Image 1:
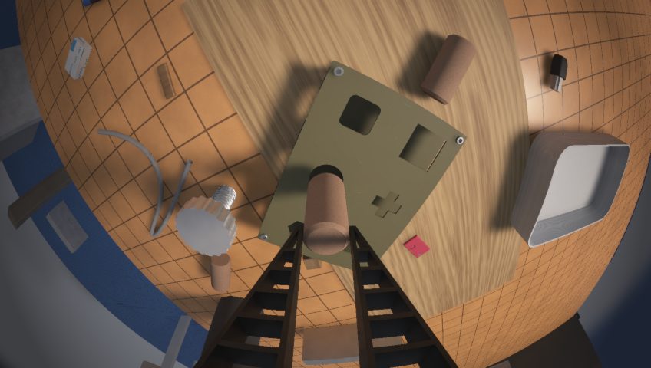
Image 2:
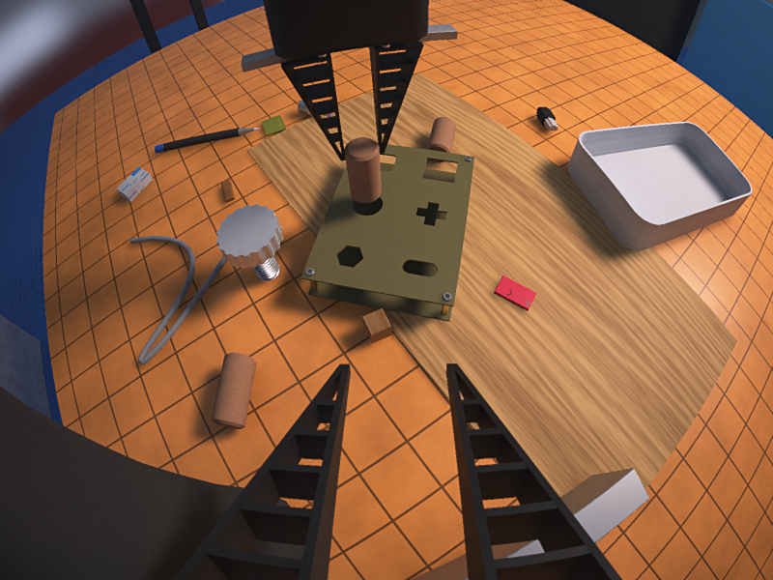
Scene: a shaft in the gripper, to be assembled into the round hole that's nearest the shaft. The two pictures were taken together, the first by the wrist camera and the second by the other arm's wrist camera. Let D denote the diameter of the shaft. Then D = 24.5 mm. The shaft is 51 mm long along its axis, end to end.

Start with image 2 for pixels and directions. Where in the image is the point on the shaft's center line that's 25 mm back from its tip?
[364, 171]

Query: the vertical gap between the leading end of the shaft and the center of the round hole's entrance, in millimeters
12

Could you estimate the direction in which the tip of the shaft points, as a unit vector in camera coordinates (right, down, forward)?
[0.02, 0.43, 0.90]

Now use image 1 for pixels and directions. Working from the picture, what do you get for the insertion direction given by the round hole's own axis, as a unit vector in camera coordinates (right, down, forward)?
[0.02, -0.47, 0.88]

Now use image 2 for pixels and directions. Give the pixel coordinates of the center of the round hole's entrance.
[367, 204]

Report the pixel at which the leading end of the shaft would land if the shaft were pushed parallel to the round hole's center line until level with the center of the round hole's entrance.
[367, 202]

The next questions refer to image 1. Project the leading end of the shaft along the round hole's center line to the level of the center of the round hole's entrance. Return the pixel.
[326, 178]

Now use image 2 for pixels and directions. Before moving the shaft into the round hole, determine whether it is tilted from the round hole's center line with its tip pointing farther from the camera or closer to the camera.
Farther

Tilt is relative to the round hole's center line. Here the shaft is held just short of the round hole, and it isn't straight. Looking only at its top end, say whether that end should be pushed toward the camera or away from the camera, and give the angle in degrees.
Away from the camera, 4.1°

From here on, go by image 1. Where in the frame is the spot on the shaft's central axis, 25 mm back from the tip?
[326, 210]

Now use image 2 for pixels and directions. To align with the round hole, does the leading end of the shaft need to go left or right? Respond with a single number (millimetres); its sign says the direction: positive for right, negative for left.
0

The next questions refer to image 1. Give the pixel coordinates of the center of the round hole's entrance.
[326, 180]

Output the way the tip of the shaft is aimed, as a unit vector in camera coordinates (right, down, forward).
[0.02, -0.53, 0.85]

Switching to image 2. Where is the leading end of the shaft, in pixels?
[366, 192]

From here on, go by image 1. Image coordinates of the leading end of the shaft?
[326, 187]

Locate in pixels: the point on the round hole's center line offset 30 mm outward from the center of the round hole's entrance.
[326, 203]

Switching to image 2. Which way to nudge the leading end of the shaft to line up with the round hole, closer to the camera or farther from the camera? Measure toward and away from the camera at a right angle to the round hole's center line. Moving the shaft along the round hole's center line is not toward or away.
Closer
